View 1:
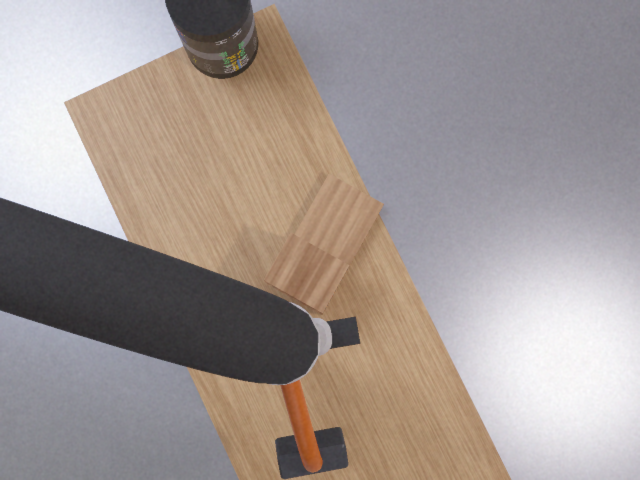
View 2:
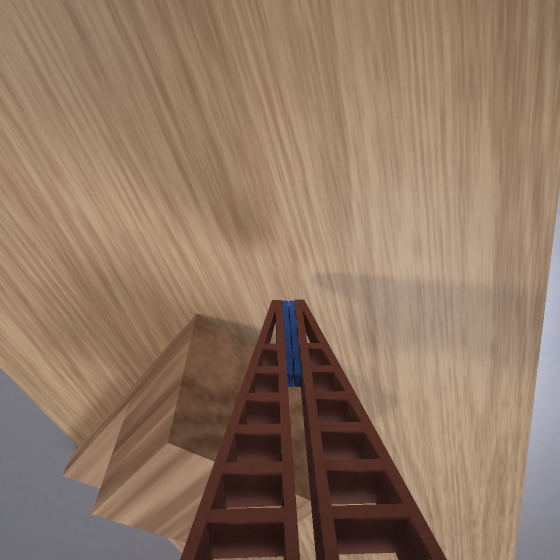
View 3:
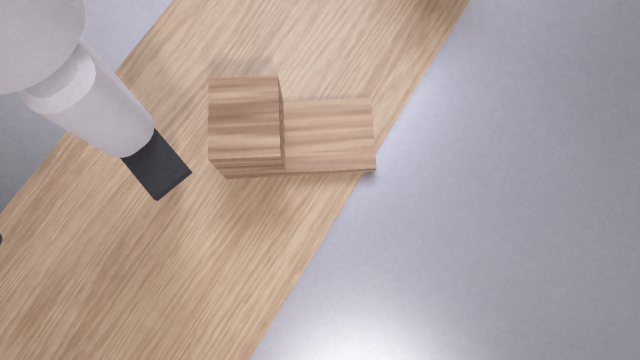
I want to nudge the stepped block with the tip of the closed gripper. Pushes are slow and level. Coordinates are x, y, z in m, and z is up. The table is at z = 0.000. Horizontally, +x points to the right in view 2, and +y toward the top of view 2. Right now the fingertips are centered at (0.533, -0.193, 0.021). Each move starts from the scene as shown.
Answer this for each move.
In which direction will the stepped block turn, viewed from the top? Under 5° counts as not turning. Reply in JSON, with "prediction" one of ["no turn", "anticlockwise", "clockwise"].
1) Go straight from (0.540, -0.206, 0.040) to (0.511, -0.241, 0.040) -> {"prediction": "no turn"}
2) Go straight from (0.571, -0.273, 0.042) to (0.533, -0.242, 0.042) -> {"prediction": "anticlockwise"}
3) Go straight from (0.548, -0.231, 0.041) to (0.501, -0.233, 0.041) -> {"prediction": "anticlockwise"}
